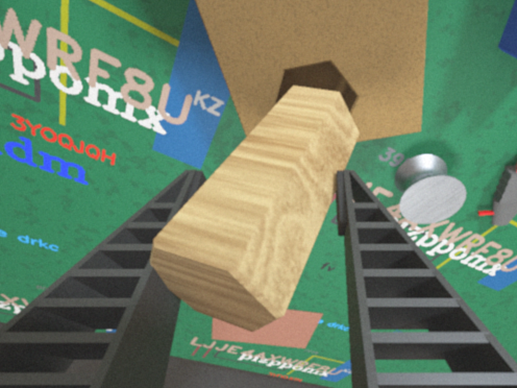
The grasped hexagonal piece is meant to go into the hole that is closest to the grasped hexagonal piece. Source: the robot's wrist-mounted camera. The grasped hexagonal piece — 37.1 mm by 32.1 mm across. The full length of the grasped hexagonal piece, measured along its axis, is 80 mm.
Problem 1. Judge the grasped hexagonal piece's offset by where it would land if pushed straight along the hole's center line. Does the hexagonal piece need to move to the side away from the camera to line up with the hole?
No
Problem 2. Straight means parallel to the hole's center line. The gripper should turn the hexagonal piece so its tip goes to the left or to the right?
So the tip goes to the left.
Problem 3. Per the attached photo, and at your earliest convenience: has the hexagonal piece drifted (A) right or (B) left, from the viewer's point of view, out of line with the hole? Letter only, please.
A
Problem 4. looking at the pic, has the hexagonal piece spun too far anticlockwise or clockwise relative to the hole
clockwise
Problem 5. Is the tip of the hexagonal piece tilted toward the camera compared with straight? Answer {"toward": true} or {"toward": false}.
{"toward": true}
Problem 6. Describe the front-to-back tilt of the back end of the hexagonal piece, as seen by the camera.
Leaning away from the camera
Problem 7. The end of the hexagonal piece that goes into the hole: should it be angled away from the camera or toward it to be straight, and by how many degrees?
Away from the camera, 3.6°
